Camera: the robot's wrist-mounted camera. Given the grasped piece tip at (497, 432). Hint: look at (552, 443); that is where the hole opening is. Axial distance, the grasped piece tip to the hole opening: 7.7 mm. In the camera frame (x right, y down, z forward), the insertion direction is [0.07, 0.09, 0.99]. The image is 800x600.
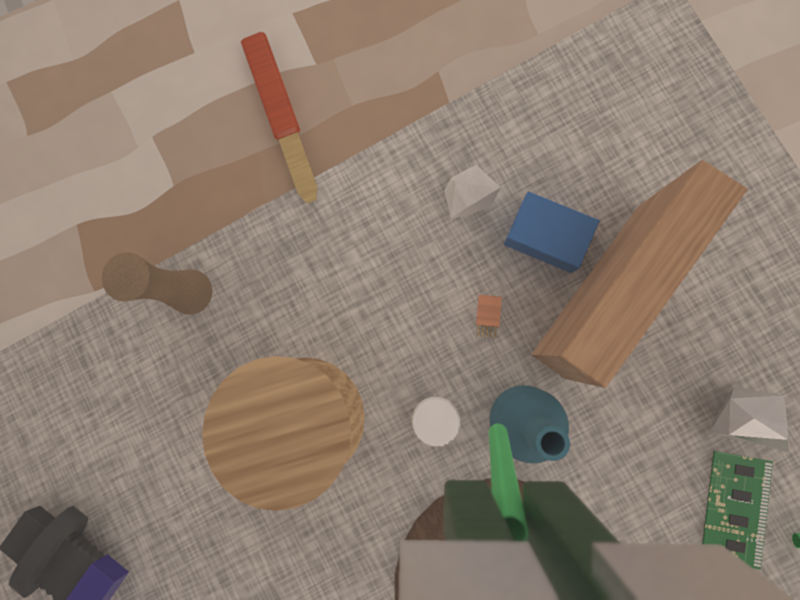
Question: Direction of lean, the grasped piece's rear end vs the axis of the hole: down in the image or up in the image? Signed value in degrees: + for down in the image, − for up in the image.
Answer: 4

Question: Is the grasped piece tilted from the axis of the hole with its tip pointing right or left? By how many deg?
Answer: 4° right

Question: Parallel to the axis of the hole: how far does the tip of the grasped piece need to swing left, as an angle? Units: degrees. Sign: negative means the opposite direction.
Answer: 4

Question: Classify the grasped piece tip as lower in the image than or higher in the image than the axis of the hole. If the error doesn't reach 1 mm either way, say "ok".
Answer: higher

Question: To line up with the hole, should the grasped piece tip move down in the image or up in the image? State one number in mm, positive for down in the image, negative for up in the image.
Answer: 5.5
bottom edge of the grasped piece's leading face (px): (498, 442)
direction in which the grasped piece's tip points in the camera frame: [0.15, 0.02, 0.99]
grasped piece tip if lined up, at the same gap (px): (556, 446)
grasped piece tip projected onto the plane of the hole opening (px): (496, 430)
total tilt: 6°
